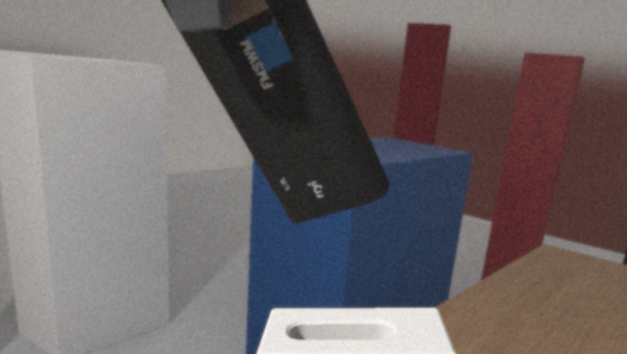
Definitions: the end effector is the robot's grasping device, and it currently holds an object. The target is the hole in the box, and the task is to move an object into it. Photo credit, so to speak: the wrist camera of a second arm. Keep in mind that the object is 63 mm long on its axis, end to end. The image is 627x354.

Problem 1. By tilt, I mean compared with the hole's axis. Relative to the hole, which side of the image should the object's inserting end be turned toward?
Left

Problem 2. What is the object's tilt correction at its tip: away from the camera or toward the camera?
The tip needs 14° toward the camera.

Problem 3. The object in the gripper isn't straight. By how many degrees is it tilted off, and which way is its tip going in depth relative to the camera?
14°, tip away from the camera

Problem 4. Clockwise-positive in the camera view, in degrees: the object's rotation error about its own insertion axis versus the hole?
18°

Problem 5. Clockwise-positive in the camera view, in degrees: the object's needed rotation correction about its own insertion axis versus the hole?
-18°

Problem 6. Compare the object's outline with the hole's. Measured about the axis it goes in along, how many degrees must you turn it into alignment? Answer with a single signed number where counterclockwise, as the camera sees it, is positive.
+18 degrees
